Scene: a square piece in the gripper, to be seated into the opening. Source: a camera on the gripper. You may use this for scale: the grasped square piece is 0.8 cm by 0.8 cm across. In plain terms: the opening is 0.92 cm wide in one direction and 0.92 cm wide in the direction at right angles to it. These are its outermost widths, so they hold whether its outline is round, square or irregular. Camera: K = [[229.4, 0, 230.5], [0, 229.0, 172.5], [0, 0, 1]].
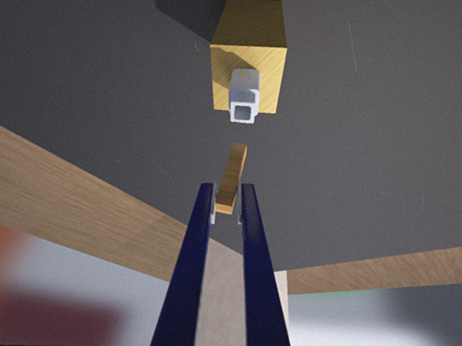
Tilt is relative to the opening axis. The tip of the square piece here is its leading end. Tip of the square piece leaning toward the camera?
Yes

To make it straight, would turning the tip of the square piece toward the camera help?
No

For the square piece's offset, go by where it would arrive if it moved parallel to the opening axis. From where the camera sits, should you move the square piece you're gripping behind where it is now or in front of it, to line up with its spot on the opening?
In front

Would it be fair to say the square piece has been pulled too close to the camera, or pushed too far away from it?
pushed

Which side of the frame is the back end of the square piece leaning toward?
Left
